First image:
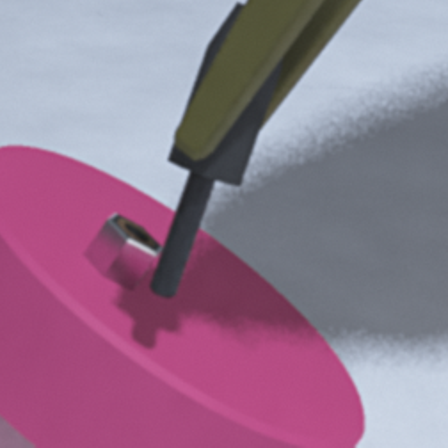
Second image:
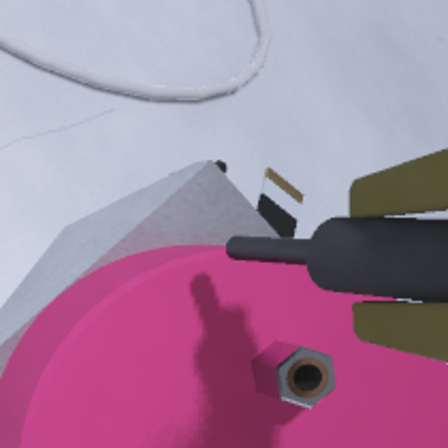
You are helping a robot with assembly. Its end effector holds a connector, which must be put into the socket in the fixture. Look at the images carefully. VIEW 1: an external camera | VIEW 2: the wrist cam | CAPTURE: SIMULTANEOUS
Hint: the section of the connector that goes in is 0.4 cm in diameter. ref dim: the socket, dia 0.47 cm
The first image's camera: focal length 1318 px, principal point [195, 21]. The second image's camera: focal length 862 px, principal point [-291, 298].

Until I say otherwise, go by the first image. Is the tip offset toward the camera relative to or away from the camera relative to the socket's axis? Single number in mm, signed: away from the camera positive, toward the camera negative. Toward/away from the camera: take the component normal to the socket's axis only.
-25.2
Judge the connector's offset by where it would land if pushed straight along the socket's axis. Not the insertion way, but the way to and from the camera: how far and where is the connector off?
25.2 mm too close to the camera
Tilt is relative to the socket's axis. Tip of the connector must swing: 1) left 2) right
1
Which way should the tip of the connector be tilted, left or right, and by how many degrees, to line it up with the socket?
Left, 16 degrees
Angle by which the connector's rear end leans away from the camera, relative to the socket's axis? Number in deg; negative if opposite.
6
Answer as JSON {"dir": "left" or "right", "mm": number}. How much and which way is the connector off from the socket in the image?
{"dir": "right", "mm": 8.3}
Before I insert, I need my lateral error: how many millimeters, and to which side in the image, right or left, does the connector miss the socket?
8.3 mm, right
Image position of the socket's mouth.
[136, 232]
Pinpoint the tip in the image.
[160, 294]
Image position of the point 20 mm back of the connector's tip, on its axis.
[208, 159]
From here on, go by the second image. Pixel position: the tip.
[232, 247]
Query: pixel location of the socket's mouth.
[307, 377]
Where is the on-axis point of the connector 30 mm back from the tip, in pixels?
[422, 259]
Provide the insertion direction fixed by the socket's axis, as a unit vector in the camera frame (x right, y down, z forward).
[0.03, -0.08, 1.00]
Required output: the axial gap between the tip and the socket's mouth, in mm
2.1 mm
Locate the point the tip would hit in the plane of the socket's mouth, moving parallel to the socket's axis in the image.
[225, 247]
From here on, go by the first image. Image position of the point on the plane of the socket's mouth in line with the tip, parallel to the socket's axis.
[152, 306]
